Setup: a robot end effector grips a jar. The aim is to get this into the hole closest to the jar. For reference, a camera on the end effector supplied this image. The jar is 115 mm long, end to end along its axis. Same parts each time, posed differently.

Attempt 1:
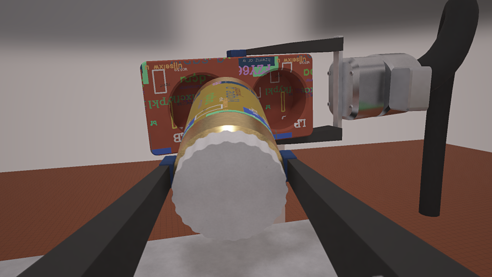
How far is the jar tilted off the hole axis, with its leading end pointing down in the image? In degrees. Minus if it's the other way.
-11
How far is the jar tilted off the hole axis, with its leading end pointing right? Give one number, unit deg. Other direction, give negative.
14
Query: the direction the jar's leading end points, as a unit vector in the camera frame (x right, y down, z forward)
[-0.07, -0.39, 0.92]
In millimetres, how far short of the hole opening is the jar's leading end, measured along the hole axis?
Can't tell exactly when looking along the axis: probably 22 to 49 mm. A side view would help.

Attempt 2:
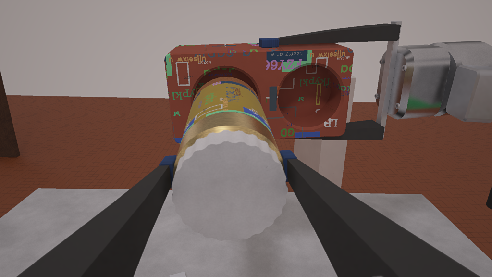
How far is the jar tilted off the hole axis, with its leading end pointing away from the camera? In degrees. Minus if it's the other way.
0
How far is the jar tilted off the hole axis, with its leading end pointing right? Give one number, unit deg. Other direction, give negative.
0
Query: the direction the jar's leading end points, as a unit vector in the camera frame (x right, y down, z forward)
[-0.07, -0.39, 0.92]
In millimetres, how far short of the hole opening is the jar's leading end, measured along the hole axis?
Can't tell exactly from this far: probably 14 to 41 mm. A closer look would help.

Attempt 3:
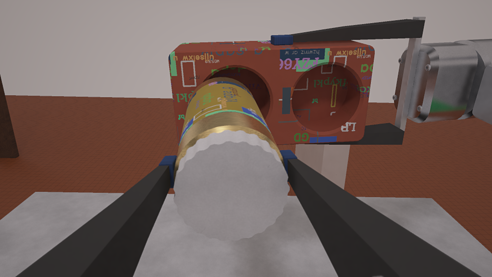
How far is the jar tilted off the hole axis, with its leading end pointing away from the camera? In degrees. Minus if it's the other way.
0
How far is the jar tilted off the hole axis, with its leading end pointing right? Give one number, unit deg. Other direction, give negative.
-2
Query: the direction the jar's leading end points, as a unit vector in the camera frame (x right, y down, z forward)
[-0.11, -0.38, 0.92]
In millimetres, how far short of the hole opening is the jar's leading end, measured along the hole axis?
Can't tell exactly from this far: probably 0 to 18 mm. A closer look would help.

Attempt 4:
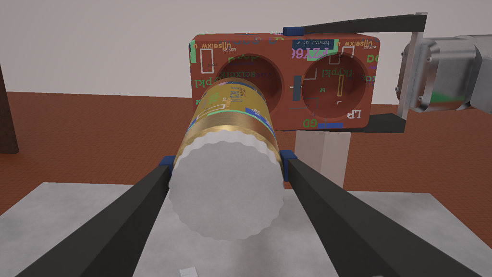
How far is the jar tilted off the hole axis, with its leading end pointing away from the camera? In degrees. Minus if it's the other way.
1
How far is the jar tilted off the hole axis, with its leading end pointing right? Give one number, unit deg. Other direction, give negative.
3
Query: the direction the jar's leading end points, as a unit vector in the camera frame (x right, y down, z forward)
[-0.01, -0.38, 0.92]
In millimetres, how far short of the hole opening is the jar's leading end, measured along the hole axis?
Can't tell exactly when looking along the axis: probably 12 to 38 mm. A side view would help.

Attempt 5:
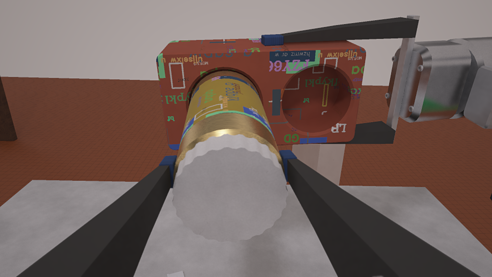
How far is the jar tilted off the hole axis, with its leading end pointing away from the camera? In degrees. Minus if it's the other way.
0
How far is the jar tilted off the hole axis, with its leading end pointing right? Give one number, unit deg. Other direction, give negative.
0
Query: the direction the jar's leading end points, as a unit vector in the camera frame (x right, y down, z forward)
[-0.08, -0.44, 0.90]
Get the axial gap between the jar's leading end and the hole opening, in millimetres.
0.3 mm

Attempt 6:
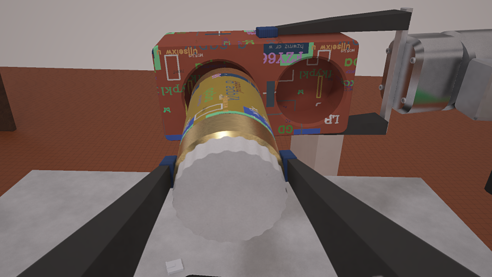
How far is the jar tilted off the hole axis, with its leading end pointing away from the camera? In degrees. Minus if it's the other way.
0
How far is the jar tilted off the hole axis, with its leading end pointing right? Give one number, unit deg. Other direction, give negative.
0
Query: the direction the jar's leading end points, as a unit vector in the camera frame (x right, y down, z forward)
[-0.07, -0.46, 0.88]
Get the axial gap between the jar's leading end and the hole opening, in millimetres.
7.4 mm

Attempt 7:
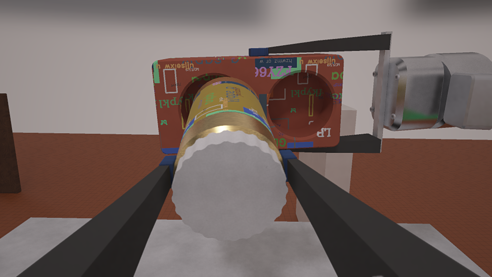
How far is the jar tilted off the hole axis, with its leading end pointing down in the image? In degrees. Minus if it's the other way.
-7
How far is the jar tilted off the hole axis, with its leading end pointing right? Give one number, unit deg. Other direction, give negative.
-1
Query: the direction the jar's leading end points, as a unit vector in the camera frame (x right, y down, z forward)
[-0.07, -0.39, 0.92]
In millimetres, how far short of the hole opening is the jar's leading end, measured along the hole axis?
Can't tell exactly when looking along the axis: probably 6 to 32 mm. A side view would help.

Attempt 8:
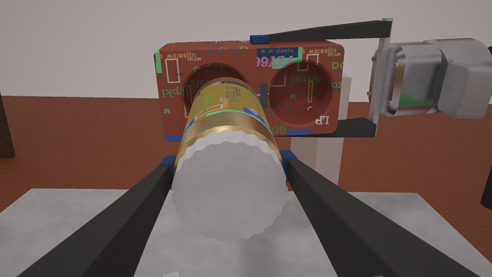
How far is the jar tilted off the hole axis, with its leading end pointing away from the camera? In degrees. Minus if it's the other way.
0
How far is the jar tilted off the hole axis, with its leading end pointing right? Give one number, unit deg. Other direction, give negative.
0
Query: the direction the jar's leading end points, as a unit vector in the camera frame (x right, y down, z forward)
[-0.07, -0.39, 0.92]
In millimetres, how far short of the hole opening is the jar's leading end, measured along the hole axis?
Can't tell exactly from this far: probably 13 to 40 mm. A closer look would help.
